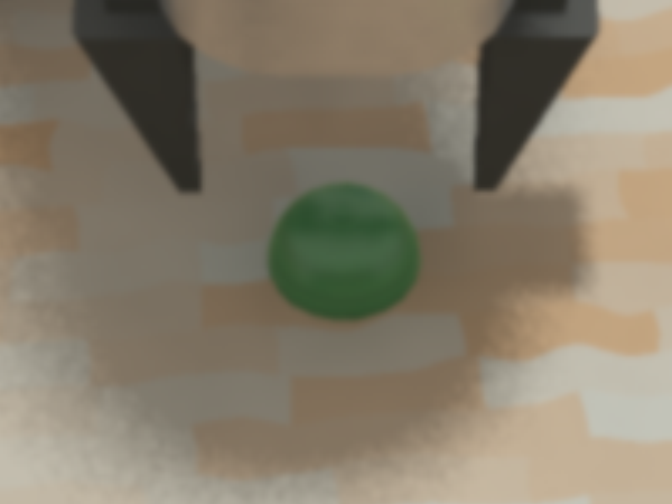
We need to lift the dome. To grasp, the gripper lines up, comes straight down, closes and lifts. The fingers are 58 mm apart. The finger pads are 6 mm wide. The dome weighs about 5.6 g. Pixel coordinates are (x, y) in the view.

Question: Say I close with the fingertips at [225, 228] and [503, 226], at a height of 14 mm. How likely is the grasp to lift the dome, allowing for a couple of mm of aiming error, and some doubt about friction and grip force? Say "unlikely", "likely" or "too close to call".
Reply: unlikely
